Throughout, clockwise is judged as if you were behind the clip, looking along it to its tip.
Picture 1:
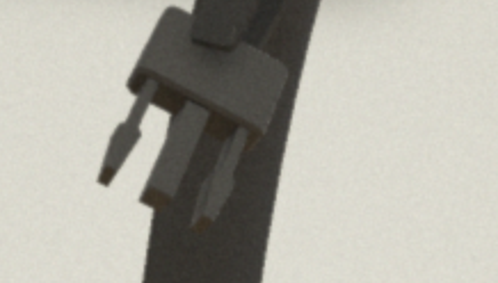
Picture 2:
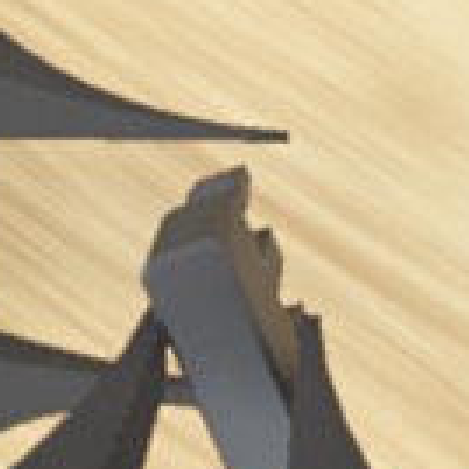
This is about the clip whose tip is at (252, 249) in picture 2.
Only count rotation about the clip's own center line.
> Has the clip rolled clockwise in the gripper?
no
